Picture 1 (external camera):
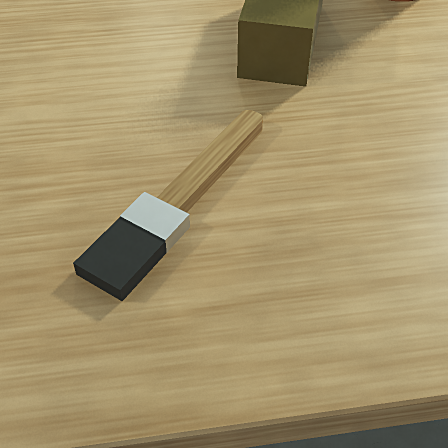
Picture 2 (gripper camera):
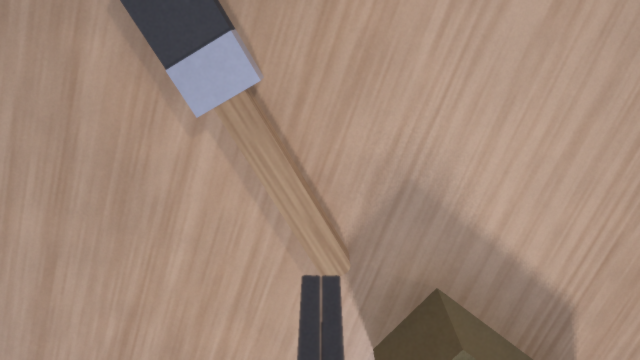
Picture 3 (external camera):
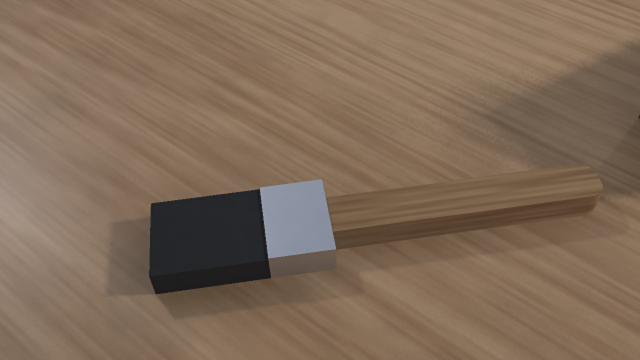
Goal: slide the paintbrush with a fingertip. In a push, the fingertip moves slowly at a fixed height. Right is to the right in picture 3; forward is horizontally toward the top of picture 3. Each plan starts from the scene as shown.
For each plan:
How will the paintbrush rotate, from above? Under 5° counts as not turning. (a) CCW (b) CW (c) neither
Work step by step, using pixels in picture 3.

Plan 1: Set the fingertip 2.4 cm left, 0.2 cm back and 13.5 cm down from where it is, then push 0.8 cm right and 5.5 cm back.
Center of mass: [343, 221]
Path: [366, 166] to [394, 269]
Looking along the push, its line passes 1.5 cm left of the center of mass.
Pushing on the left turns it clockwise.
Answer: b

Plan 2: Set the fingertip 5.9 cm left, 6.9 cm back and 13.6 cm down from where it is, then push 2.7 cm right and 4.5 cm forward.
Center of mass: [343, 221]
Path: [278, 300] to [347, 207]
Looking along the push, its line passes 0.2 cm left of the center of mass.
The fingertip meets that side 39° from head-on, so it slides along it, and the force ends up left of the center of mass.
That turns it clockwise.
Answer: b

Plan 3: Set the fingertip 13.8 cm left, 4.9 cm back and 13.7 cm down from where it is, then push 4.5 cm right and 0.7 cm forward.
Center of mass: [343, 221]
Path: [81, 262] to [197, 244]
The line of the push goes through the center of mass.
That leaves almost no lever to turn it.
Answer: c

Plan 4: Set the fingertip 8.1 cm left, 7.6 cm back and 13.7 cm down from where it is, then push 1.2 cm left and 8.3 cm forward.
Center of mass: [343, 221]
Path: [219, 320] to [210, 159]
Looking along the push, its line passes 5.3 cm left of the center of mass.
Pushing on the left turns it clockwise.
Answer: b

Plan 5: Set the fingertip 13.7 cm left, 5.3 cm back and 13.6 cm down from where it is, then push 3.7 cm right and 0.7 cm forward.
Center of mass: [343, 221]
Path: [81, 268] to [177, 252]
Looking along the push, its line passes 0.2 cm right of the center of mass.
That leaves almost no lever to turn it.
Answer: c
